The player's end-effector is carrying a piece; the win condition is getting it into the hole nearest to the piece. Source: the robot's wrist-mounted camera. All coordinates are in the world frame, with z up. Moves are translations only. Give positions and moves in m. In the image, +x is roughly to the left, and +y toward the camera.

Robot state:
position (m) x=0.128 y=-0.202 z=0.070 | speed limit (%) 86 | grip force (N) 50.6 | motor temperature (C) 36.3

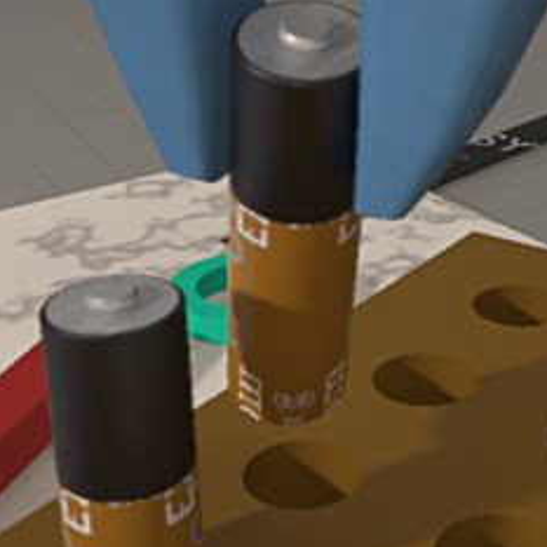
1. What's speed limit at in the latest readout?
86%

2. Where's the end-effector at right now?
x=0.128 y=-0.202 z=0.070

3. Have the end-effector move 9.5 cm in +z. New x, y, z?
x=0.128 y=-0.202 z=0.165
